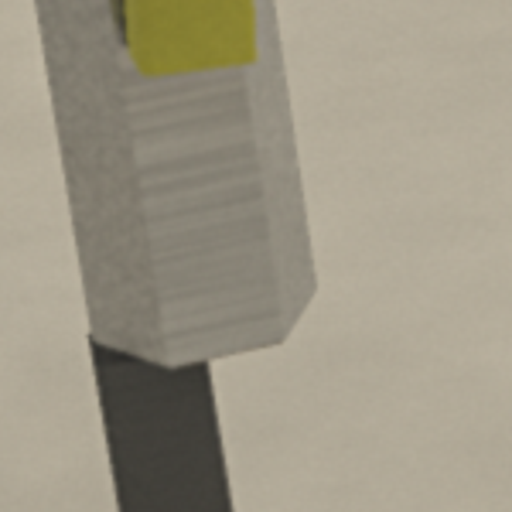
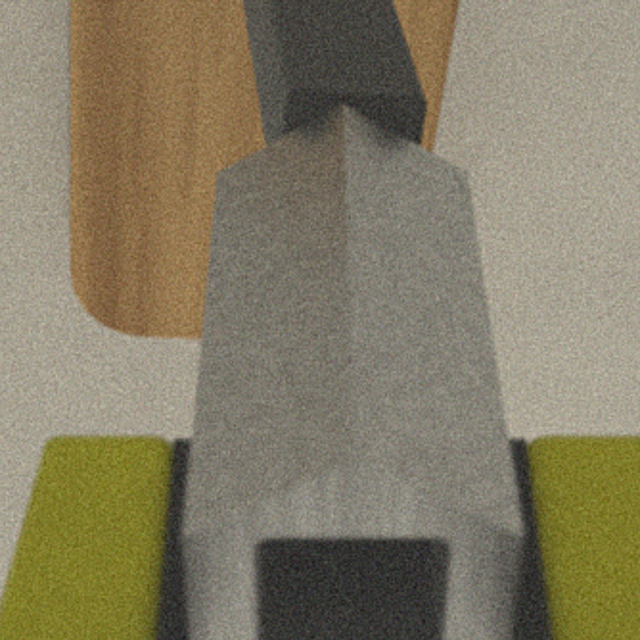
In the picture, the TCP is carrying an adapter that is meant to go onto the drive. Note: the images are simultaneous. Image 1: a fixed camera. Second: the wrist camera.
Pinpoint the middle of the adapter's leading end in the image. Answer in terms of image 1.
[206, 317]

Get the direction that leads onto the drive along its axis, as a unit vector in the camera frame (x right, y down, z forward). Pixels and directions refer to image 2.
[-0.10, -0.68, 0.73]

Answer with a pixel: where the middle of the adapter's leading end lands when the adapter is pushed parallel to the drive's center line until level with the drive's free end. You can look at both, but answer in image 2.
[339, 226]

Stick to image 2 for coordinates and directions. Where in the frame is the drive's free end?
[350, 158]

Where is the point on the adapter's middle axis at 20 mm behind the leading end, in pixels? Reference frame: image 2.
[346, 406]

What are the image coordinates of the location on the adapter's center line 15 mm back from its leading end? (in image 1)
[179, 154]

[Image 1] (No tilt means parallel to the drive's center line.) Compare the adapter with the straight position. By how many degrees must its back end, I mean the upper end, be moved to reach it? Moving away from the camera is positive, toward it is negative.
+5.7°

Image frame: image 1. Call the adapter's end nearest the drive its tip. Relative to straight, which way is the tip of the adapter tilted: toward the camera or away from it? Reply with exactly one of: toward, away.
away

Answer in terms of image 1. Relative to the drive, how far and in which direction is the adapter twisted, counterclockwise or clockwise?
It's twisted 6.3° counterclockwise.

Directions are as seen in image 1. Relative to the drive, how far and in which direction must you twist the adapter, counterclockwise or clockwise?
Twist it 6.3° clockwise.

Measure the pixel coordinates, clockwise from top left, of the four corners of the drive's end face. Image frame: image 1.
[86, 332], [196, 311], [206, 347], [93, 368]

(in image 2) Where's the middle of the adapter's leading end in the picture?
[341, 233]

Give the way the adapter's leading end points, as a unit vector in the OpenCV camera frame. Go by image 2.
[0.00, -0.67, 0.74]

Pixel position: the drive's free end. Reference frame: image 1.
[145, 339]

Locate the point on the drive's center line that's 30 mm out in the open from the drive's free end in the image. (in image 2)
[415, 430]

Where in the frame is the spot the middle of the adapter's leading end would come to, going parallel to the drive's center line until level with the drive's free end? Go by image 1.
[207, 328]

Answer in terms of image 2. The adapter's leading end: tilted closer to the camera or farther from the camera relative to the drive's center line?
Farther

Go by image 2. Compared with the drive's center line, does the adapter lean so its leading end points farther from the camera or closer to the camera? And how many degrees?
1.6° farther
